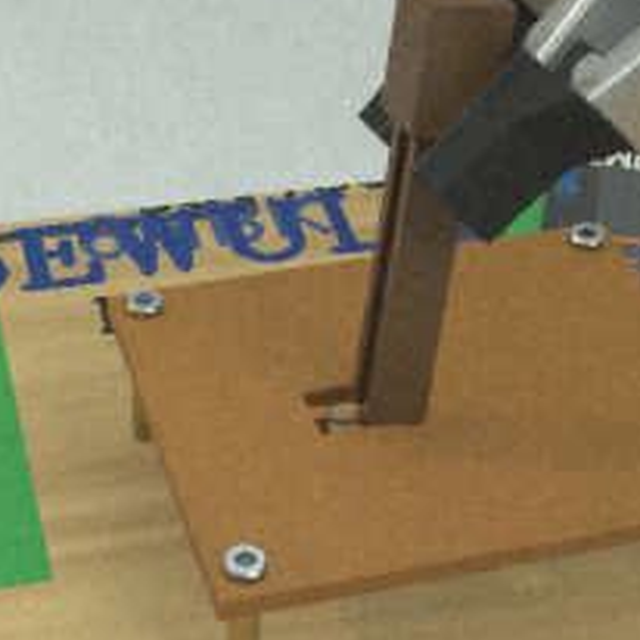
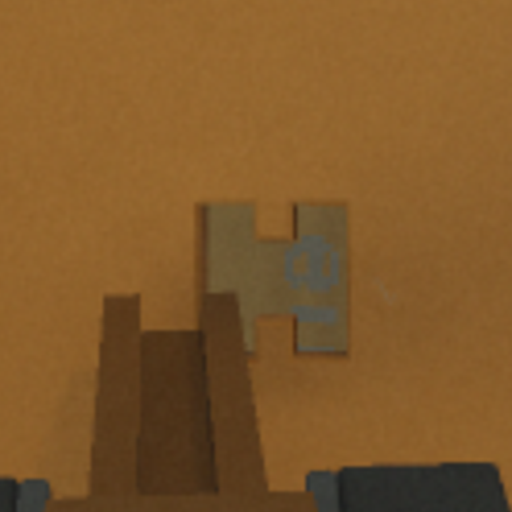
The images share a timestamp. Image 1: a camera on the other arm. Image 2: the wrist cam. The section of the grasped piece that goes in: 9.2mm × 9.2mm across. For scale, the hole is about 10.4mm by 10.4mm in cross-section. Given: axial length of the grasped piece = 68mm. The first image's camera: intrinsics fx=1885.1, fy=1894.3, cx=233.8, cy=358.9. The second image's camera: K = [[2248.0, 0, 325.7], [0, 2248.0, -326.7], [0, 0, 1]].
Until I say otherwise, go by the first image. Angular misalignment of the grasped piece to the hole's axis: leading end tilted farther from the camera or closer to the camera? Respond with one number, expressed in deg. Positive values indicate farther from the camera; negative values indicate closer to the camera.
-12.5
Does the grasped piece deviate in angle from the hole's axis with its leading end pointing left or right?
left
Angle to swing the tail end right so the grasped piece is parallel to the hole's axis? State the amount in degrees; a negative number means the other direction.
-4.4
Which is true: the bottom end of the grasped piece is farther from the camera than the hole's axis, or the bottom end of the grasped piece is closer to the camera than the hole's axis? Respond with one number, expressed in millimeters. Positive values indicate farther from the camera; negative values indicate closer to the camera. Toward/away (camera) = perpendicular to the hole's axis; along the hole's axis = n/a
-4.4
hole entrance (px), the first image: (342, 407)
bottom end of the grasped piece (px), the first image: (387, 411)
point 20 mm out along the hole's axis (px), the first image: (349, 307)
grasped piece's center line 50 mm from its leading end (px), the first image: (438, 108)
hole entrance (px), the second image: (272, 281)
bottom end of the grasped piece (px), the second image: (170, 359)
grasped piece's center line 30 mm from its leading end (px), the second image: (175, 504)
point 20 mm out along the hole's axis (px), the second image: (233, 307)
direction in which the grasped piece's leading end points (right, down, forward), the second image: [-0.08, 0.03, 1.00]
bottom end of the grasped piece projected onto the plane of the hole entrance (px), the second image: (178, 353)
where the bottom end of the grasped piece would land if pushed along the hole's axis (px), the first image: (385, 428)
